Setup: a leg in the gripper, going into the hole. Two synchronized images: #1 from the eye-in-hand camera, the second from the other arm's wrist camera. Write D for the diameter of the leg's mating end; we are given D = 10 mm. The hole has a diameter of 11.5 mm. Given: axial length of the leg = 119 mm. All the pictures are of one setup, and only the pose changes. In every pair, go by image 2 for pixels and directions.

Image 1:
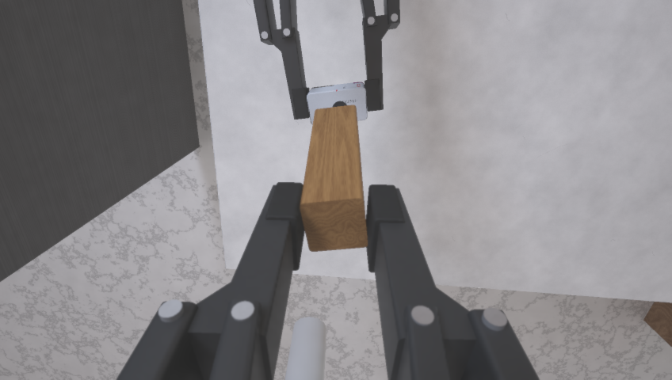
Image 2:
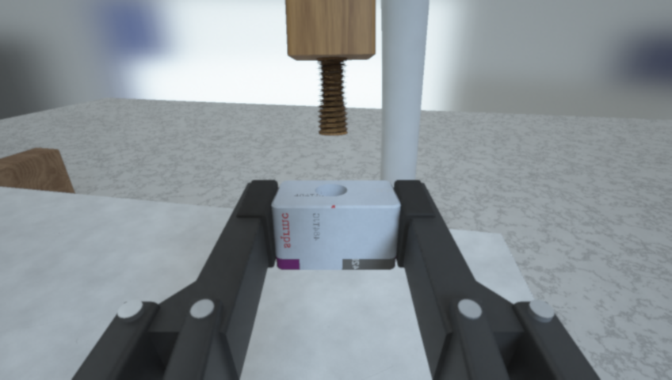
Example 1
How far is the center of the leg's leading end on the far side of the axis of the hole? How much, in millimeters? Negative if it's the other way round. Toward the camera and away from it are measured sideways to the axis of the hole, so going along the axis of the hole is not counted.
-1.4

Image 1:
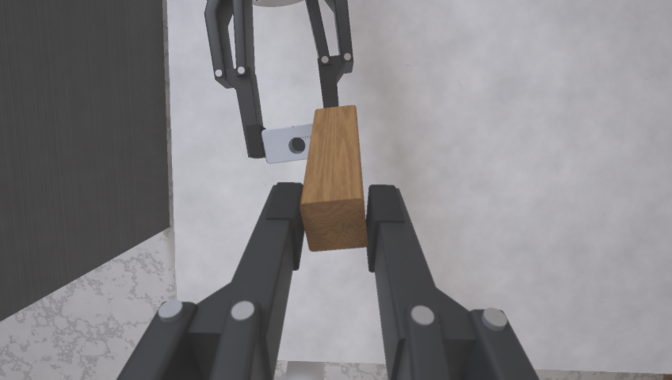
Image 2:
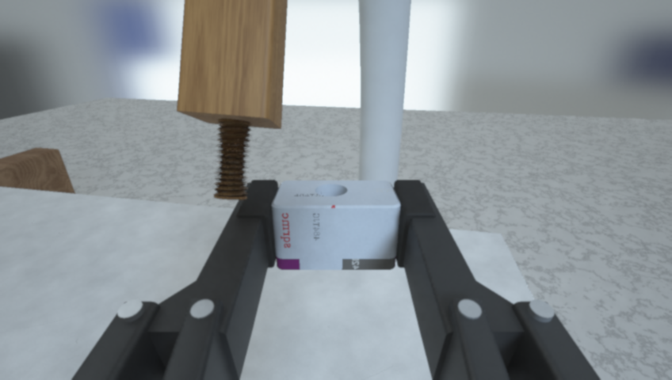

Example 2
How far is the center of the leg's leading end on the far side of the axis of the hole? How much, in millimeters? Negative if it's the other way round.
-11.8
